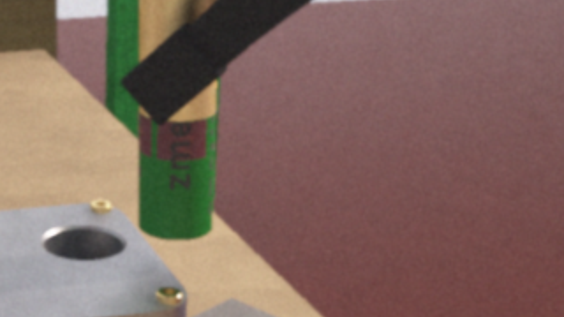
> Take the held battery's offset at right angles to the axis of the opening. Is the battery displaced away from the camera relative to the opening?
No
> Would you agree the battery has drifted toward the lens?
Yes
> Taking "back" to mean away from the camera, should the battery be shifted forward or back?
back
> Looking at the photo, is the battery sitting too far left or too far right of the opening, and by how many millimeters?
Too far right, 23.2 mm
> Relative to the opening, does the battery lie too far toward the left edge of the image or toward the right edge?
It lies too far toward the right edge.
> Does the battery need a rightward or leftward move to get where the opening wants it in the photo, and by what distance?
Leftward, 23.2 mm
